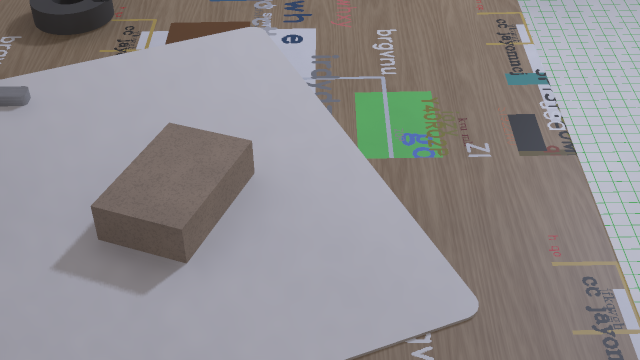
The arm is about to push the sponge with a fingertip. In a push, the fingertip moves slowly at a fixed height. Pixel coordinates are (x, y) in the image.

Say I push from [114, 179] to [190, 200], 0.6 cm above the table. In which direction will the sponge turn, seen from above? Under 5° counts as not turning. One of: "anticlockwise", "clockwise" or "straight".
straight
